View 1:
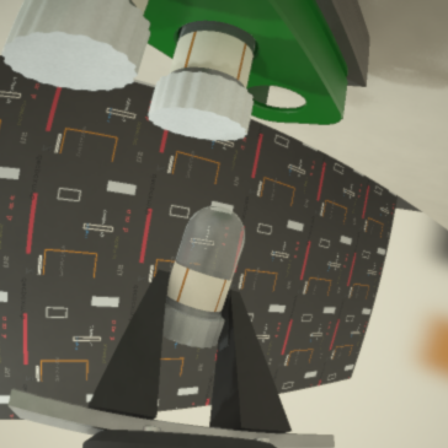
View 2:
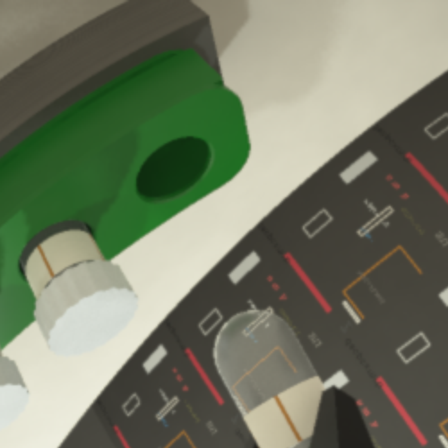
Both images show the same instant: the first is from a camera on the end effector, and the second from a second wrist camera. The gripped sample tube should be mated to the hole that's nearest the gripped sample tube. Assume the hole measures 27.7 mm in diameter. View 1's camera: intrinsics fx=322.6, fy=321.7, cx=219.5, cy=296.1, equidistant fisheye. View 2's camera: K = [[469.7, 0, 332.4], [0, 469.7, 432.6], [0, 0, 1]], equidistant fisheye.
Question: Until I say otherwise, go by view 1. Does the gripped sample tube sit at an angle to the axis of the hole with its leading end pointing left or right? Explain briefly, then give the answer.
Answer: Leading end at [224, 207]
50 mm back along its center line: [187, 318]
If it were straight, that would be at [202, 321]
The difference has a component of 15.0 px left
At about 2.28 px/mm, that's 15.0 / 2.28 = 6.6 mm
Its rear end leans asin(6.6 / 50) = 8° that way, so its leading end points right
Answer: right
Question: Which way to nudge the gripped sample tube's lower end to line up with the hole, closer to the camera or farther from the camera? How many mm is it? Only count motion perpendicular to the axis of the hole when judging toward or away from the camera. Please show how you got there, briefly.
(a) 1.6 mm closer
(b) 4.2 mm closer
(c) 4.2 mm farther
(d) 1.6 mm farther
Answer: View 1: leading end at [224, 207], hole at [274, 100]
View 2: leading end at [237, 317], hole at [175, 171]
Let g be the gap along the axis, d the offset away from view 1's camera, and s the offset to the right in view 1
s ≈ -12.4 mm
In view 1 it looks 47.5 mm out along the axis: 0.91 g + 0.41 d + 0.02 s = 47.5
In view 2 it looks -11.0 mm across the axis (right is positive): 0.79 d + 0.62 s = -11.0
Solving: g = 54.4 mm, d = -4.2 mm
Answer: c
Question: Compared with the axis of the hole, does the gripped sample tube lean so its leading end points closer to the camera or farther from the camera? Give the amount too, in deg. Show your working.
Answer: Leading end at [224, 207]
50 mm back along its center line: [187, 318]
If it were straight, that would be at [202, 321]
The difference has a component of 1.2 px closer to the camera
At about 0.69 px/mm, that's 1.2 / 0.69 = 1.7 mm
Its rear end leans asin(1.7 / 50) = 2° that way, so its leading end points farther from the camera
Answer: farther, 2 degrees
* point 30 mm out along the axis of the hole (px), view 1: [263, 160]
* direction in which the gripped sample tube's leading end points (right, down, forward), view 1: [0.32, -0.93, -0.17]
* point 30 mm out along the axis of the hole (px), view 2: [219, 230]
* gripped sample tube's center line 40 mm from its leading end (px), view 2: [301, 433]
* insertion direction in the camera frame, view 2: [-0.57, -0.82, 0.05]
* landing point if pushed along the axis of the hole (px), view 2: [157, 200]
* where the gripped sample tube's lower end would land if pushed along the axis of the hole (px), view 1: [247, 91]
